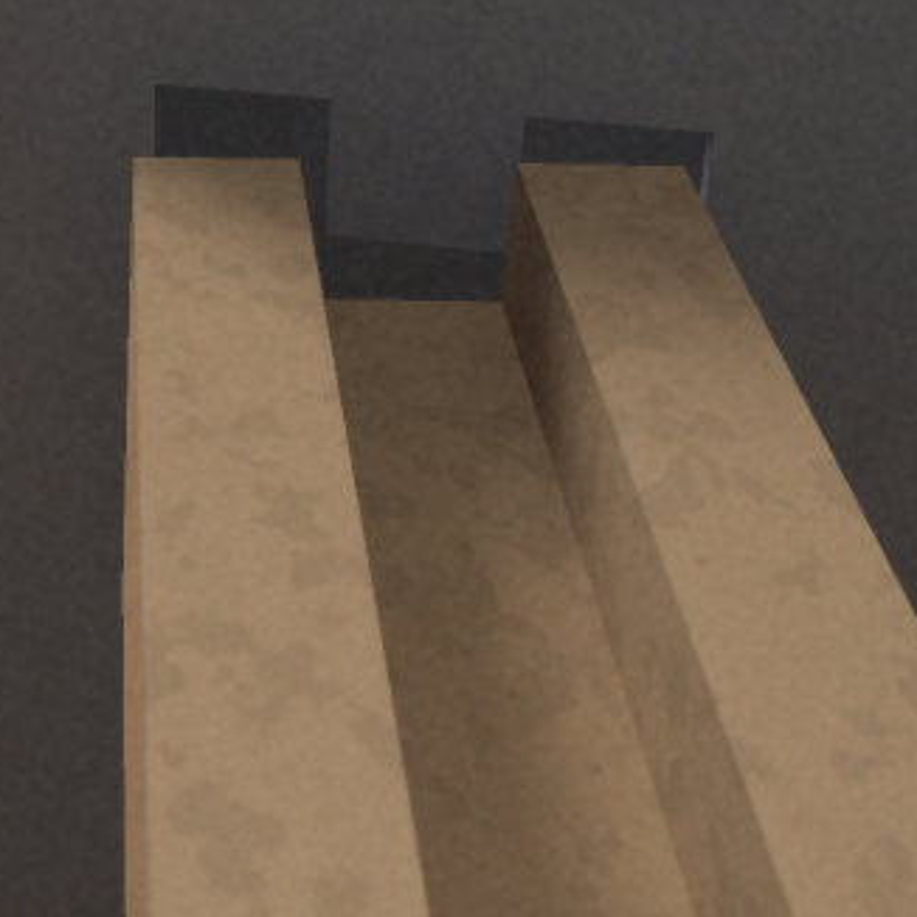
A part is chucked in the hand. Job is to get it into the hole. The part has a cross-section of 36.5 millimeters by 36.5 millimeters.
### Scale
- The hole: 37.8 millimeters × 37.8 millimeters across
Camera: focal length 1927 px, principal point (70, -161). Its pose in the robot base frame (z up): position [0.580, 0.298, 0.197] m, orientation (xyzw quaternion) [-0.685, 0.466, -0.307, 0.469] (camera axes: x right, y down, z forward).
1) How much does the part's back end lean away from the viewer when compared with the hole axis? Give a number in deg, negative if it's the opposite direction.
0

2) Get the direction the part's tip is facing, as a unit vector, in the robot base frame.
[0.93, 0.36, 0.01]

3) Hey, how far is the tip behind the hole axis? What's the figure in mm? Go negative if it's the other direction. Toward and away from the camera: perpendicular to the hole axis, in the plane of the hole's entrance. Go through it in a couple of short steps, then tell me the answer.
Tip at (388, 386), hole at (412, 336)
Gap along the axis ≈ 5.5 mm
Pushed straight in, it lands at (392, 338)
Its miss has a component of 4.9 px away from the viewer
Scale that way ≈ 11.49 px/mm
Offset = 4.9 / 11.49 = 0.4 mm
Answer: +0.4

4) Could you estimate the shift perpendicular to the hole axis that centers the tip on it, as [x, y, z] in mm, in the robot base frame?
[0.3, -1.4, 0.4]

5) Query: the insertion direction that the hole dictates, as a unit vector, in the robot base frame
[0.98, 0.18, 0.00]

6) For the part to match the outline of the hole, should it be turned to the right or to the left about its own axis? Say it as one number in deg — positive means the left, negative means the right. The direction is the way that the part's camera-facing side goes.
+1

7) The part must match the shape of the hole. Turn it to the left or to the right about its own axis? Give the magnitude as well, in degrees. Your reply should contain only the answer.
Left, 1 degree

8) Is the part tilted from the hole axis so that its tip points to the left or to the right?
Left

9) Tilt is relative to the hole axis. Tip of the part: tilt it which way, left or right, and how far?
11° to the right

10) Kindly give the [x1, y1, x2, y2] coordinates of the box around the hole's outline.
[154, 88, 712, 570]

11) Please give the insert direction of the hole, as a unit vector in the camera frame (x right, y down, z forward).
[0.21, -0.37, 0.91]

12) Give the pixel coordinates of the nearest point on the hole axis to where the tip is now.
(409, 384)
